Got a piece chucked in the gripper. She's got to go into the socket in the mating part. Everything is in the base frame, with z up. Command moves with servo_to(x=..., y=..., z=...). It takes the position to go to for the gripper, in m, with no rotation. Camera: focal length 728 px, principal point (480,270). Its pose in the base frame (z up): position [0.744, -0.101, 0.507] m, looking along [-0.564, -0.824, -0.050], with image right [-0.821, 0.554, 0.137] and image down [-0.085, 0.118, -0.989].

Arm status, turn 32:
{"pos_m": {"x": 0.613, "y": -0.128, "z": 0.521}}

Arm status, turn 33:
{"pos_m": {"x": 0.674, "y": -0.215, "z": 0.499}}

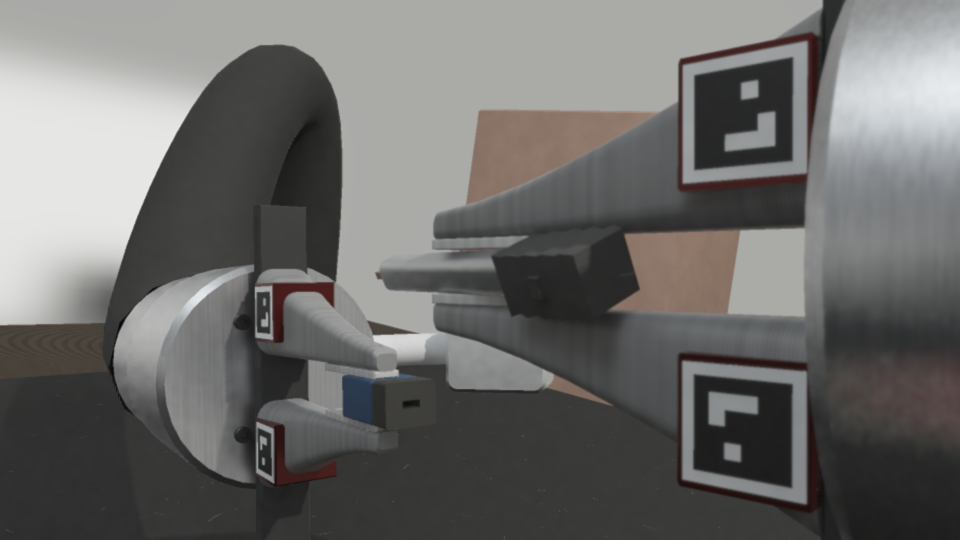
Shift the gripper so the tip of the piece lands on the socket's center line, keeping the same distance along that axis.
servo_to(x=0.663, y=-0.211, z=0.471)
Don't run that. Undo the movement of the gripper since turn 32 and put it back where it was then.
servo_to(x=0.613, y=-0.128, z=0.521)
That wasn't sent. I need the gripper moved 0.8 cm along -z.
servo_to(x=0.674, y=-0.215, z=0.491)
